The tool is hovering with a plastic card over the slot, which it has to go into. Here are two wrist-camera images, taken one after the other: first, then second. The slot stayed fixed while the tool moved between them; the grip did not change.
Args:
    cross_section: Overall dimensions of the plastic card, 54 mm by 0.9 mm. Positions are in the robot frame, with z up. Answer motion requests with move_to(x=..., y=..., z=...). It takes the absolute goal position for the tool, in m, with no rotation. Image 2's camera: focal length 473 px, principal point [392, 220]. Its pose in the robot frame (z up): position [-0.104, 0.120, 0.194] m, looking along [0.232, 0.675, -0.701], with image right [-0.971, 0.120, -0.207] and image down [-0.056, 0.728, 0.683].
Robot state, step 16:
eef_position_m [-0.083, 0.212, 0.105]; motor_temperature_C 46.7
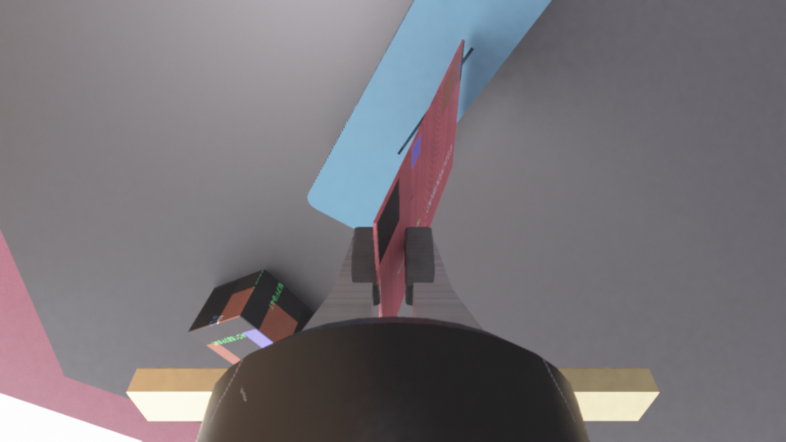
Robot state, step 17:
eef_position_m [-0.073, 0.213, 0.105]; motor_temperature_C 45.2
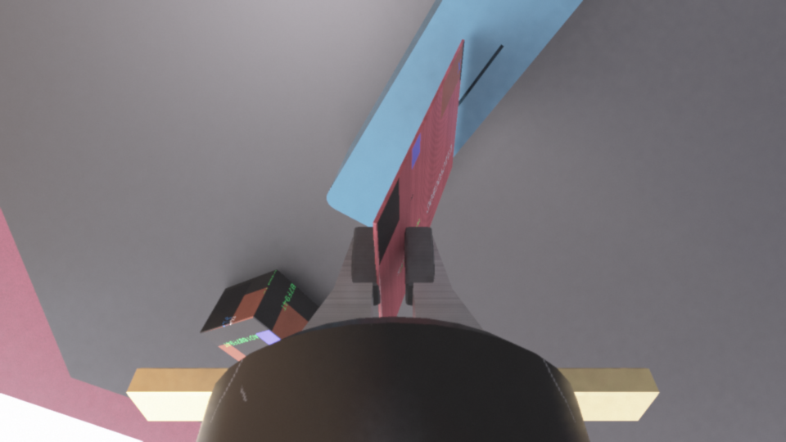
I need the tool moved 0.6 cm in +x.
move_to(x=-0.067, y=0.213, z=0.105)
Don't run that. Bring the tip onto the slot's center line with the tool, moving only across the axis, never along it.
move_to(x=-0.073, y=0.213, z=0.105)
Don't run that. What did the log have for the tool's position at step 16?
[-0.083, 0.212, 0.105]
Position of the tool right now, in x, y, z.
[-0.073, 0.213, 0.105]
